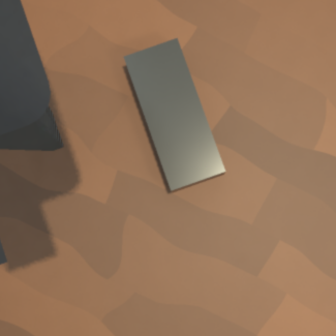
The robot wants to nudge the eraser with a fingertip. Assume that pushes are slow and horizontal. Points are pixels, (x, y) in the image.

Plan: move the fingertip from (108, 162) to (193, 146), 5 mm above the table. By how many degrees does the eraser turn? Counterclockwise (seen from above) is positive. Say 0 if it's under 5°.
29
